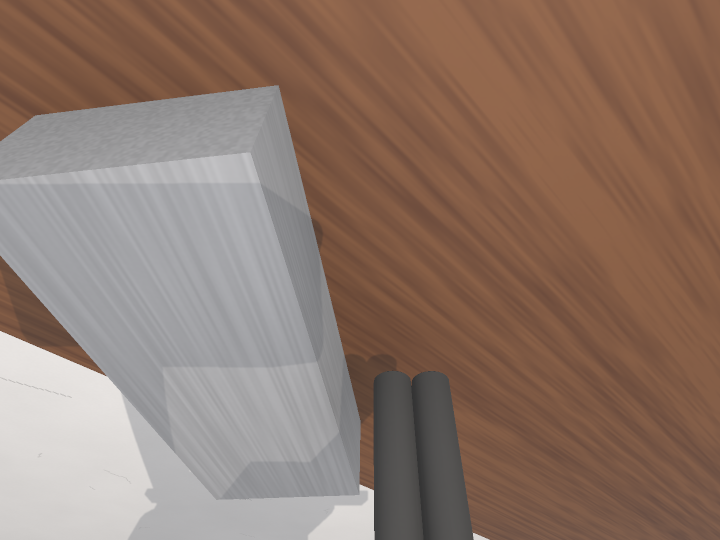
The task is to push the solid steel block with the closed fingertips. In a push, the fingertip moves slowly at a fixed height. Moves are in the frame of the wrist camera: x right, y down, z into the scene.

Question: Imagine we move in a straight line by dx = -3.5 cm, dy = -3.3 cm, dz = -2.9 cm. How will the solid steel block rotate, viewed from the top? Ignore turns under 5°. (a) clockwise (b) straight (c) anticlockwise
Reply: c
